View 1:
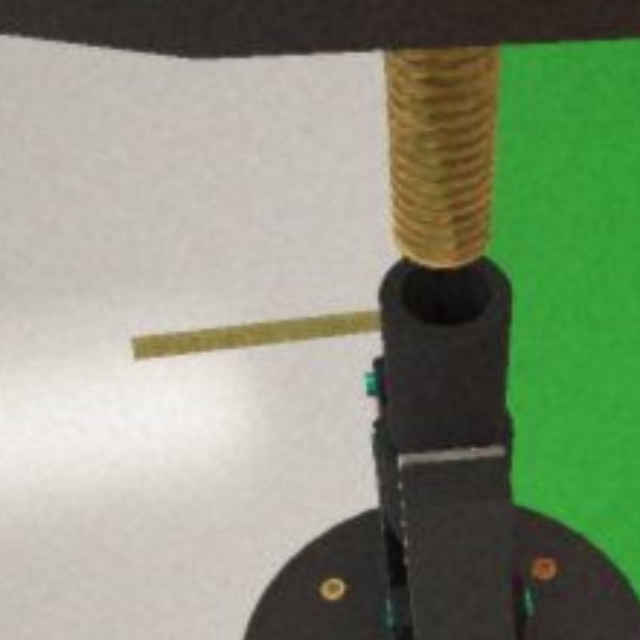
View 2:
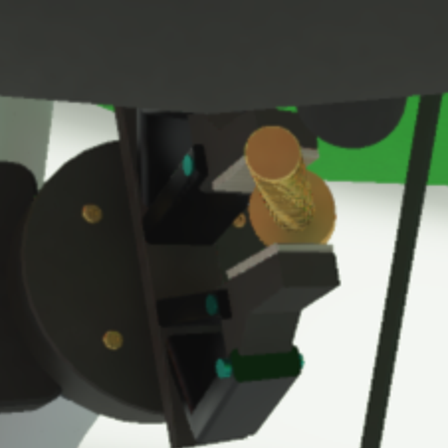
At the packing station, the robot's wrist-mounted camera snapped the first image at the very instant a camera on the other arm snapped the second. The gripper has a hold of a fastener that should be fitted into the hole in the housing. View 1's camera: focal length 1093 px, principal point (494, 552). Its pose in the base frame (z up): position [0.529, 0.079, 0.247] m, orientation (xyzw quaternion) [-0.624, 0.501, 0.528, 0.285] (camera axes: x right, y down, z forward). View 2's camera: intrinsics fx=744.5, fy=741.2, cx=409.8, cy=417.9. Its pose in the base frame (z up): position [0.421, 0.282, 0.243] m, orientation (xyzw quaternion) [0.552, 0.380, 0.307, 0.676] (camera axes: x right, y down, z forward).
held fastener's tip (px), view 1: (441, 236)
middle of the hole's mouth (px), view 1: (445, 292)
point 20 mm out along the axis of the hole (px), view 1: (445, 157)
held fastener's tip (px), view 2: (272, 153)
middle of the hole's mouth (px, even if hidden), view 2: (350, 93)
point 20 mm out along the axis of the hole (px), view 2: (346, 144)
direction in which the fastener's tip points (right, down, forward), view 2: [0.07, 0.02, -1.00]
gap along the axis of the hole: 0.021 m
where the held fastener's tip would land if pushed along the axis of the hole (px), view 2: (261, 101)
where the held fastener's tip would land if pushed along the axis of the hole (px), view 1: (443, 373)
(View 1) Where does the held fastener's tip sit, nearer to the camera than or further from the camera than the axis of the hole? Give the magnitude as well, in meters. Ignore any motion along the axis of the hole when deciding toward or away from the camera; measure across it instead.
nearer, 0.013 m
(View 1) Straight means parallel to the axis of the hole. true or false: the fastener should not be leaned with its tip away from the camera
false
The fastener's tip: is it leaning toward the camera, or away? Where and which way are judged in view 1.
toward
